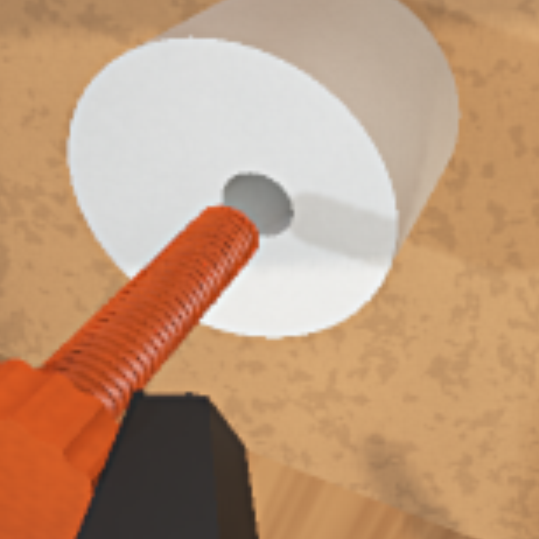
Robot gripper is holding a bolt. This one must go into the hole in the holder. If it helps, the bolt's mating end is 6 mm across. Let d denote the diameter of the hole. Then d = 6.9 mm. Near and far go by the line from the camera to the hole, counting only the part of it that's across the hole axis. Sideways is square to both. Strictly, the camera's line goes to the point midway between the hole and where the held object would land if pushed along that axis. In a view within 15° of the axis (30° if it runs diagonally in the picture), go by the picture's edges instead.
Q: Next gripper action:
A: It's lined up and straight, so slide it straight in.
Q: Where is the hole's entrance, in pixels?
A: [257, 205]
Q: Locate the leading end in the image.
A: [228, 233]
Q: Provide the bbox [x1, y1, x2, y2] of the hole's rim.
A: [222, 172, 293, 236]
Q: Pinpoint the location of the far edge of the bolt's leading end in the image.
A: [211, 252]
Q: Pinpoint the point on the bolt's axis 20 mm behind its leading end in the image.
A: [124, 345]
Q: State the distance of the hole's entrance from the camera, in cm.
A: 10.5 cm
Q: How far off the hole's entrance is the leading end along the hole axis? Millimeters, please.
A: 8 mm
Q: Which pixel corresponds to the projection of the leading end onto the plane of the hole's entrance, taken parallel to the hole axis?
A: [258, 201]
